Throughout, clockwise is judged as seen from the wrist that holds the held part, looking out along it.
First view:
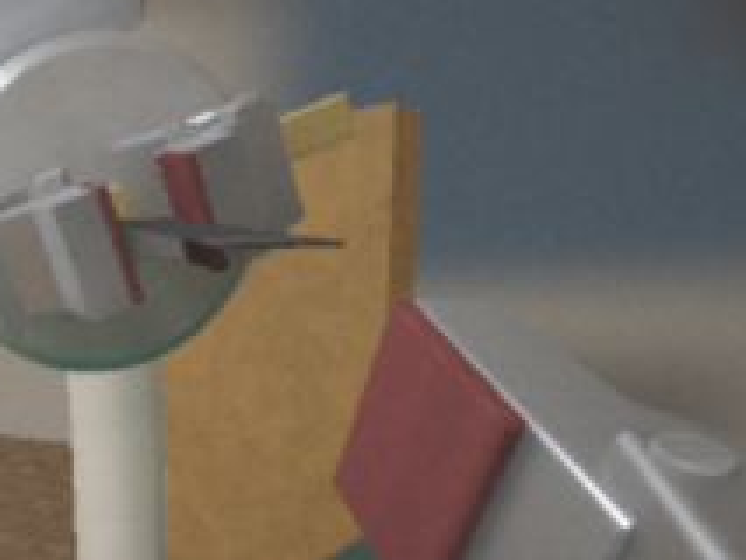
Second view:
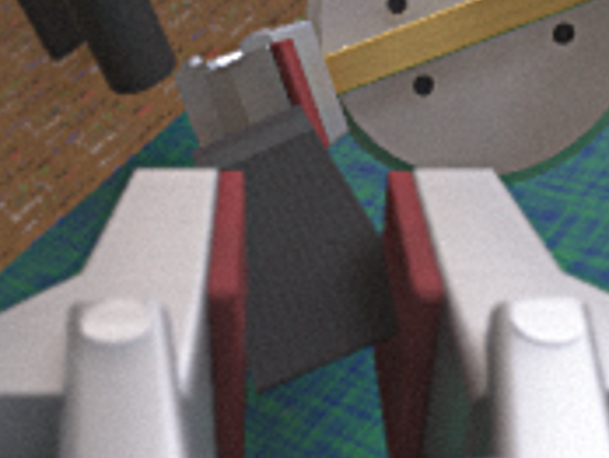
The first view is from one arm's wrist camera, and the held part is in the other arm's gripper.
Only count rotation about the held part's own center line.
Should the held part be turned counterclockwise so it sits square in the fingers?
No

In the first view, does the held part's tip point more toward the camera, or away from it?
Toward
